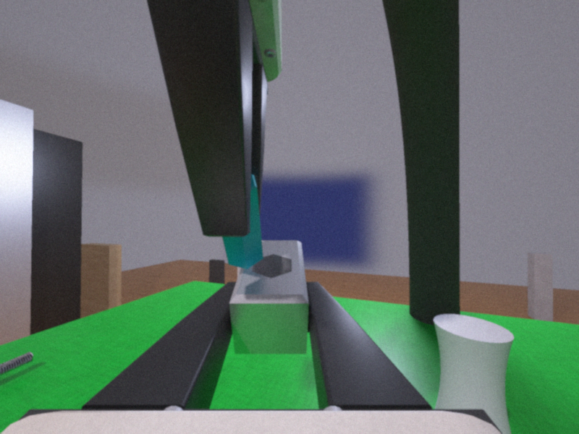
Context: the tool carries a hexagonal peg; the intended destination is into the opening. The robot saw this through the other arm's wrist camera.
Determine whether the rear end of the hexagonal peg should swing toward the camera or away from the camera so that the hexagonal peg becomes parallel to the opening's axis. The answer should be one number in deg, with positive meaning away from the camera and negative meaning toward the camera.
18

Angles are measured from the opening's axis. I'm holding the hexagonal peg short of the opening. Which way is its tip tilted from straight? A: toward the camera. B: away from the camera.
B

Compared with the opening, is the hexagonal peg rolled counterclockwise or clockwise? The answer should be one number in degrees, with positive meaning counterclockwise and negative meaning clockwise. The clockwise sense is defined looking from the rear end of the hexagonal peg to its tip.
13

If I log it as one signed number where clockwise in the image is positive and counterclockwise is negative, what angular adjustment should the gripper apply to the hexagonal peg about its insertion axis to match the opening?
13°

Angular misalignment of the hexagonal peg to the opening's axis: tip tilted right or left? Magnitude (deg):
Right, 2°

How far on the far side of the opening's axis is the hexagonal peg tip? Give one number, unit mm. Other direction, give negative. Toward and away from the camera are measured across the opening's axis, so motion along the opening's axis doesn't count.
3
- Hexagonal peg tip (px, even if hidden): (245, 255)
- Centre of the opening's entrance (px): (272, 265)
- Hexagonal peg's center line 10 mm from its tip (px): (243, 240)
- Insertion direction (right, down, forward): [0.00, 0.93, 0.36]
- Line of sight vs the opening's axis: 58°
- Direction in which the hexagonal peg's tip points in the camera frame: [-0.01, 0.77, 0.63]
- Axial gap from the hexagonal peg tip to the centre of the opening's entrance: 5 mm
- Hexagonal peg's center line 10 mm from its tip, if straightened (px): (244, 236)
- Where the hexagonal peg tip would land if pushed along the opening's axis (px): (246, 263)
